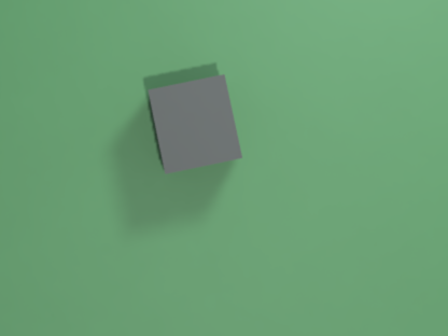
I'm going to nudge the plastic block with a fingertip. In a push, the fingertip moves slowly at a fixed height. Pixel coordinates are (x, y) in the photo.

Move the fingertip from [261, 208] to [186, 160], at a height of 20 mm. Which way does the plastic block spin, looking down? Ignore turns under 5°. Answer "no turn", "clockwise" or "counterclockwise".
clockwise
